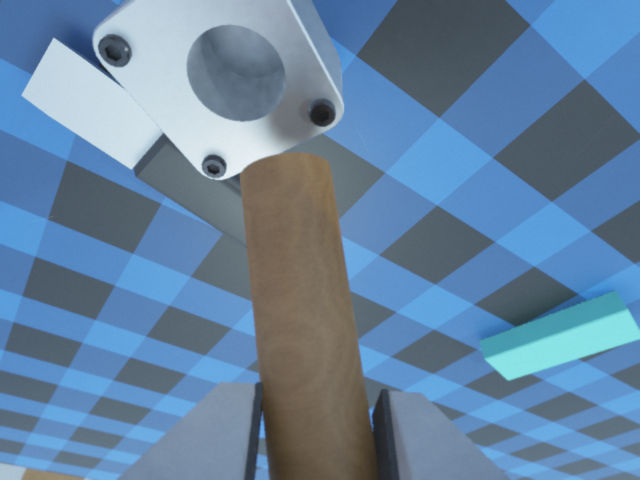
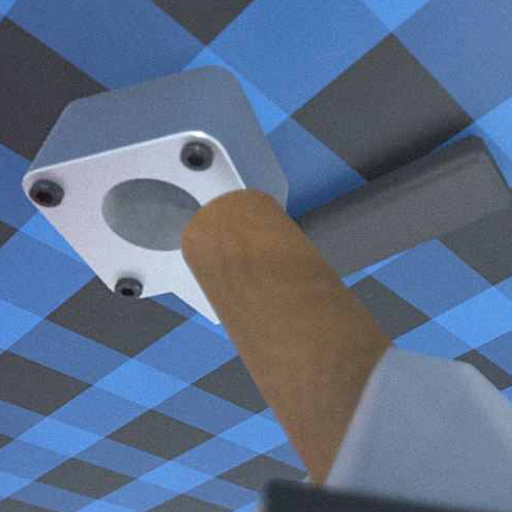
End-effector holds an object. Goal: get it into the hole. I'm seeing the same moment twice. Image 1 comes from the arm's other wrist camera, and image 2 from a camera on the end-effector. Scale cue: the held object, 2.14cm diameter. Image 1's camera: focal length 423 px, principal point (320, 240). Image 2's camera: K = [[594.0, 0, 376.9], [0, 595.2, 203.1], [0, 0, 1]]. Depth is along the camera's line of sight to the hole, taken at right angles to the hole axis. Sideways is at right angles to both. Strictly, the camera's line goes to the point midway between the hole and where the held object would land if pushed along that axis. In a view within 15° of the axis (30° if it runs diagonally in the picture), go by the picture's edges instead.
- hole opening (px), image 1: (236, 77)
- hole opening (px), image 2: (154, 216)
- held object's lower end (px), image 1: (285, 174)

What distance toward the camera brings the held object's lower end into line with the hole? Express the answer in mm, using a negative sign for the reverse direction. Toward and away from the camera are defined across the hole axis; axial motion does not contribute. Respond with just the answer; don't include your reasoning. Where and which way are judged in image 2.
-13.1

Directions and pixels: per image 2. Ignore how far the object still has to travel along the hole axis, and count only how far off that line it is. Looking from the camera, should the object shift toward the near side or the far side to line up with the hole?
Far side
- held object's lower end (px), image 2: (233, 233)
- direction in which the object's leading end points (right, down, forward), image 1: [-0.14, -0.95, 0.26]
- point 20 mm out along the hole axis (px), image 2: (131, 287)
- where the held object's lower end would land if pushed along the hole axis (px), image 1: (288, 145)

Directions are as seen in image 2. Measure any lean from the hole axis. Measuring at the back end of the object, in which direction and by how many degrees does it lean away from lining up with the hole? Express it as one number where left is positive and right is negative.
-28°

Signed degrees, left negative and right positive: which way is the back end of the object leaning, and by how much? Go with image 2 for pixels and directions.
+28°

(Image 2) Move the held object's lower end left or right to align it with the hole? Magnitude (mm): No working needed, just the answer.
16.3 mm left

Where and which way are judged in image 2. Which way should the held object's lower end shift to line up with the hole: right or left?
left
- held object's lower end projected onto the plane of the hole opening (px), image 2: (241, 192)
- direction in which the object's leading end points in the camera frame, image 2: [-0.56, -0.55, 0.62]
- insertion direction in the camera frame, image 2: [-0.05, -0.68, 0.73]
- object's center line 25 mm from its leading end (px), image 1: (298, 277)
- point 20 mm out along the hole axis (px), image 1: (221, 121)

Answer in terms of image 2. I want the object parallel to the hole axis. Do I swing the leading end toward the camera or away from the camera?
toward
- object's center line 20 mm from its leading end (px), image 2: (279, 298)
